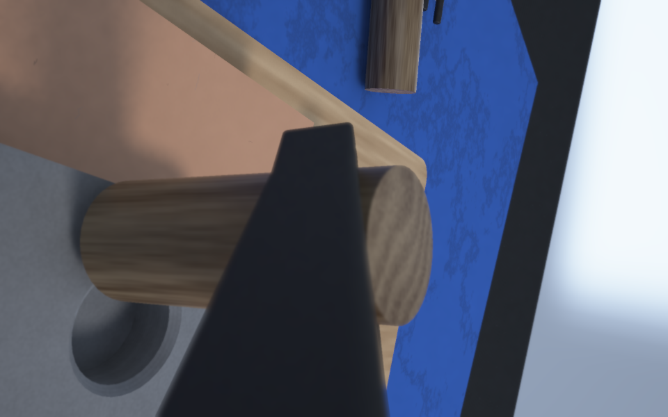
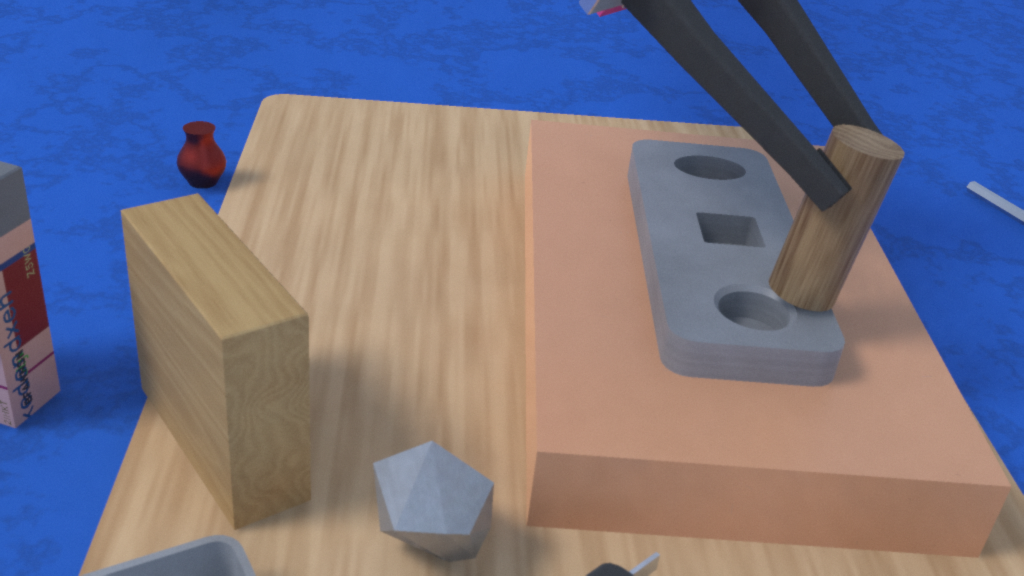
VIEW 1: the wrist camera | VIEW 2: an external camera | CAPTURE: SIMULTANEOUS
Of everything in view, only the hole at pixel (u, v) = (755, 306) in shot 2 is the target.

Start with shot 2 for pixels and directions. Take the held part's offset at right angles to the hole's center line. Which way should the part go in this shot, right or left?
It should go left.
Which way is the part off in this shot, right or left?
It's off to the right.
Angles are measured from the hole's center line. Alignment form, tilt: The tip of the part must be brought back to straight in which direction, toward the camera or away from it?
The tip must be brought back 3° away from the camera.
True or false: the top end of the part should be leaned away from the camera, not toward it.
False
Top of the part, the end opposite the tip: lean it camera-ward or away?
Camera-ward
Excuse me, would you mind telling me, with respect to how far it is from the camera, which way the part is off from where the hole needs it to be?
Too far from the camera
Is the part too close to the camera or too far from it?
Too far
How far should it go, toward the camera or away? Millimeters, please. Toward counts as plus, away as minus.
+14 mm
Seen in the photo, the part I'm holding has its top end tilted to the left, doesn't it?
No
